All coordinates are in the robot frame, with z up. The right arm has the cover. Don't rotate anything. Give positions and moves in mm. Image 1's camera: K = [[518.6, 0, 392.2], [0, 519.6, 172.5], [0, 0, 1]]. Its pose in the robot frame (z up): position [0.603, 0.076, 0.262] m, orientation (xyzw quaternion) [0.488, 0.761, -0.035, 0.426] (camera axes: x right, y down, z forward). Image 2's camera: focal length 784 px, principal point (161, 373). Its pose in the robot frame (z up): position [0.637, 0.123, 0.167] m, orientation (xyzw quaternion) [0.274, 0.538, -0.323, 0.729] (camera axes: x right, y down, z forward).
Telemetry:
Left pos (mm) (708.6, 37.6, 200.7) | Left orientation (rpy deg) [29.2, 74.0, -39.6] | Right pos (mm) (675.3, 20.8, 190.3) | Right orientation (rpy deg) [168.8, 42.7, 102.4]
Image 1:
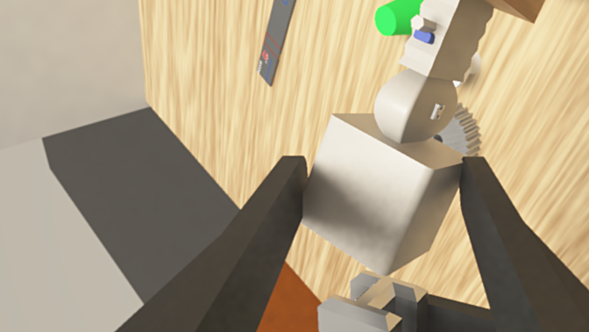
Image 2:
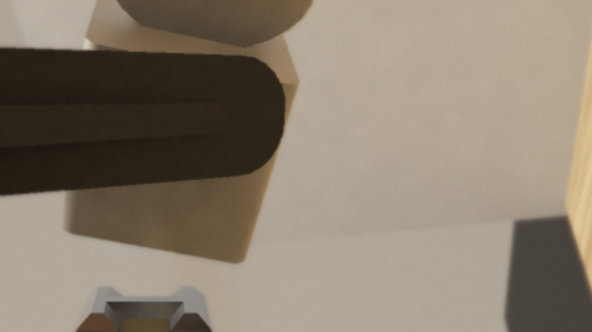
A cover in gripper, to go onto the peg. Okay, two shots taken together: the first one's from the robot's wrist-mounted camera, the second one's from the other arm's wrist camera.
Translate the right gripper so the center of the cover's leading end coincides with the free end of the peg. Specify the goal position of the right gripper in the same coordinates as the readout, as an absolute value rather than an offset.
(685.9, 28.6, 192.8)
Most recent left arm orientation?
[29.2, 74.0, -39.6]
